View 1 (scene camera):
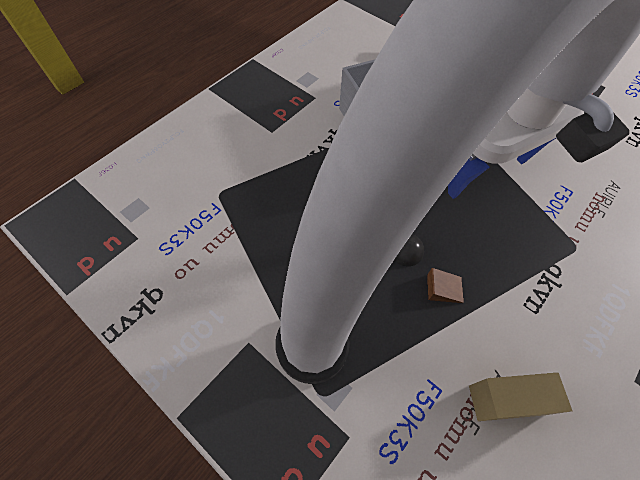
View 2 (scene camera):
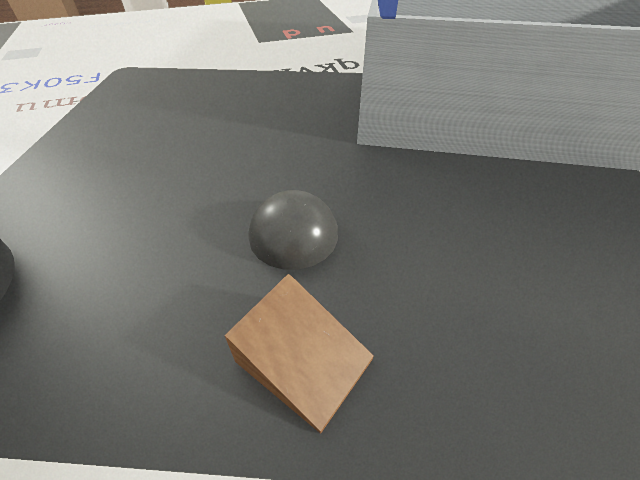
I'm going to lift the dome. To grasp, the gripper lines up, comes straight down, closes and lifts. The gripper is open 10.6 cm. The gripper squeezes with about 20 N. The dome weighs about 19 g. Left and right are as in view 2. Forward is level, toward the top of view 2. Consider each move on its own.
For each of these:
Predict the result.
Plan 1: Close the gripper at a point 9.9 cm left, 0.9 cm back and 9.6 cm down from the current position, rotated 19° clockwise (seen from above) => It slips out of the fingers as they lift.
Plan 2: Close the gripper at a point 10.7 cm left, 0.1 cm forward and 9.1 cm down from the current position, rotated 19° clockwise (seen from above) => It slips out of the fingers as they lift.
